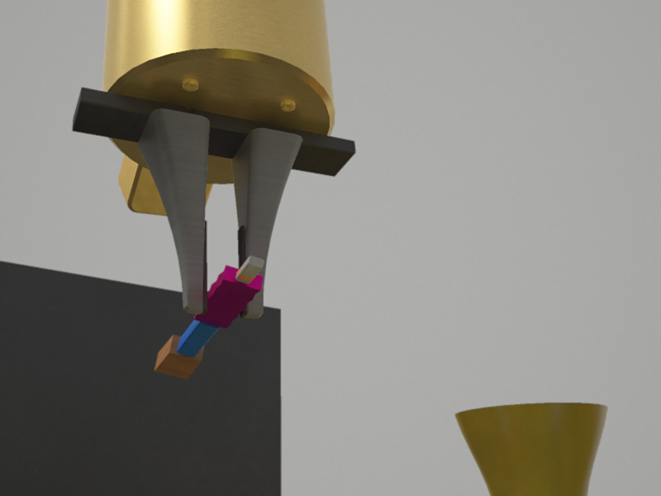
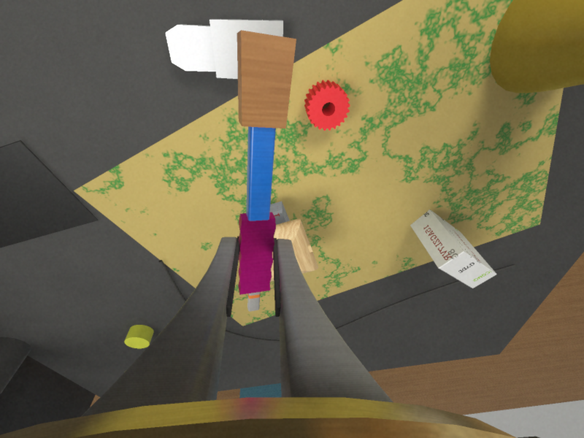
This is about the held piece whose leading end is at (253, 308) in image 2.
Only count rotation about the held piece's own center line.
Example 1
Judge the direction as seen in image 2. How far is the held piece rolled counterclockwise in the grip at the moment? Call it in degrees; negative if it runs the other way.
11.9
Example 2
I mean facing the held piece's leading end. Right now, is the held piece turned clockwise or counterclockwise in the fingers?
Clockwise
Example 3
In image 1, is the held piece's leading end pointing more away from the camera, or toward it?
Toward
